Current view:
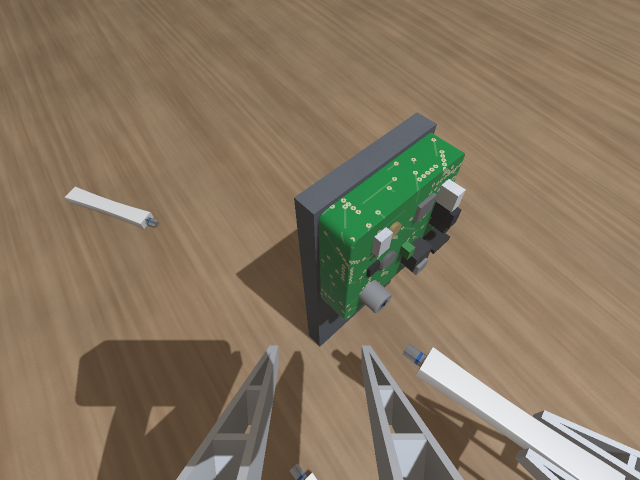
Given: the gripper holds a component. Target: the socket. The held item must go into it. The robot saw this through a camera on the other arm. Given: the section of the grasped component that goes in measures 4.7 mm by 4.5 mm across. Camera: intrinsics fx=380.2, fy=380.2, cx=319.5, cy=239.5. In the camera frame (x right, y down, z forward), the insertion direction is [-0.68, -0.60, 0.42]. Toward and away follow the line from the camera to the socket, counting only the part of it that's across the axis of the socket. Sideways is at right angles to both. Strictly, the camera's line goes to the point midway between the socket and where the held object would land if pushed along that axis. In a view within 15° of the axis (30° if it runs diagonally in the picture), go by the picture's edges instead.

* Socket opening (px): (383, 304)
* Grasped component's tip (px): (405, 348)
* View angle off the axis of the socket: 78°
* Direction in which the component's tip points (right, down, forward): [-0.79, -0.50, 0.34]
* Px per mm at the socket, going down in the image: 2.7

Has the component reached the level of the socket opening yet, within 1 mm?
No
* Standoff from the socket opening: 16.2 mm
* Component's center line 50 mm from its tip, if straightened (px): (536, 470)
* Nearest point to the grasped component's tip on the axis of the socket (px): (418, 334)
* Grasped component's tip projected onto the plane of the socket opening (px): (371, 316)

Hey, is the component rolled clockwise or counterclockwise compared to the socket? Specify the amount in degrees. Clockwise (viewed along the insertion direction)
Unclear from this view: probably between 25° clockwise and 10° counterclockwise. A closer look or another angle would help.

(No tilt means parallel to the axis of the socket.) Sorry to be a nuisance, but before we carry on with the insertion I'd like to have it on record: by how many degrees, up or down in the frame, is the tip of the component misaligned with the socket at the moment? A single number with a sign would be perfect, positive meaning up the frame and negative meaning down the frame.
-9°

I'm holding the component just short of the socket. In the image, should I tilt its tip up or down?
Up

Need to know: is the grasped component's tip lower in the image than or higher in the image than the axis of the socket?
Lower

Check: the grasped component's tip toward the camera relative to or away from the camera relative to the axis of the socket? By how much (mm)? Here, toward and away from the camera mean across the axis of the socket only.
Toward, 0.8 mm

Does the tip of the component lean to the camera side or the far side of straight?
It leans to the camera side, by 4°.

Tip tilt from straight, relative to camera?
4° toward the camera.
